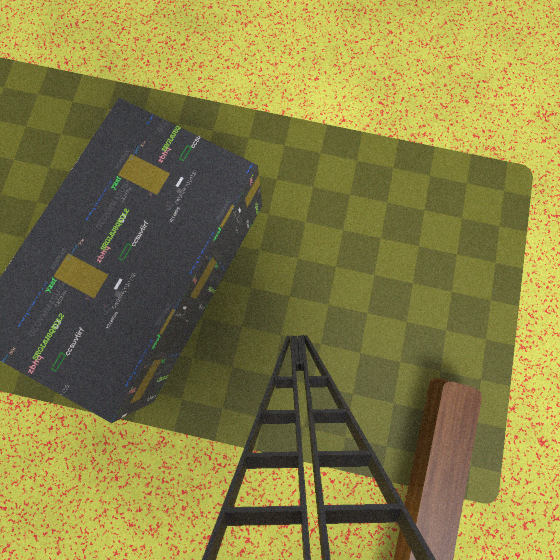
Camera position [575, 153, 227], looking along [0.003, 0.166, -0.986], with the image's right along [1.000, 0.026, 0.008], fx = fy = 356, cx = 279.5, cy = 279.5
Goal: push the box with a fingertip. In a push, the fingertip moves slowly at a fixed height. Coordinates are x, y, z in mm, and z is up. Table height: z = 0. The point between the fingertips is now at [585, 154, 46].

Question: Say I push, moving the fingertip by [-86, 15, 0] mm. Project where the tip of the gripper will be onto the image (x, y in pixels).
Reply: [127, 303]

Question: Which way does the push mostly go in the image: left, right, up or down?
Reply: left

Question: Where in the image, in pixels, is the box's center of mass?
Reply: [137, 260]

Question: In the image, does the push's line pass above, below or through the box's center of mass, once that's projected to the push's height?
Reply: Below it

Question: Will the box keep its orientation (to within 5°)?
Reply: No
